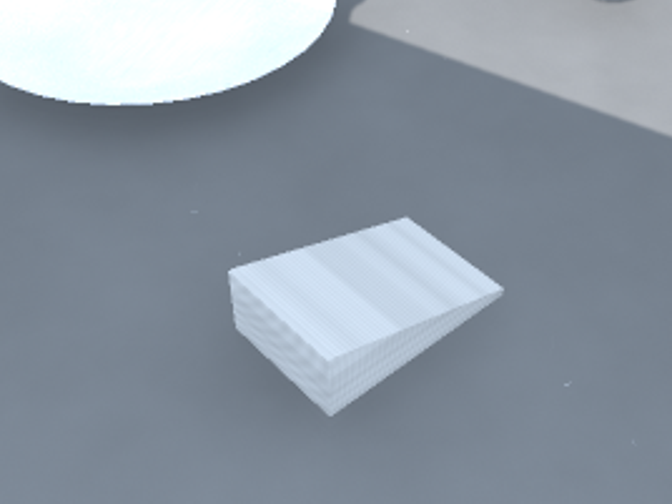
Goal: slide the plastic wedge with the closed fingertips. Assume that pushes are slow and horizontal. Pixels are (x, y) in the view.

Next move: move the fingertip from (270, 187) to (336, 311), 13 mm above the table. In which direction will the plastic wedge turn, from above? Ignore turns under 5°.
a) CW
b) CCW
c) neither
b
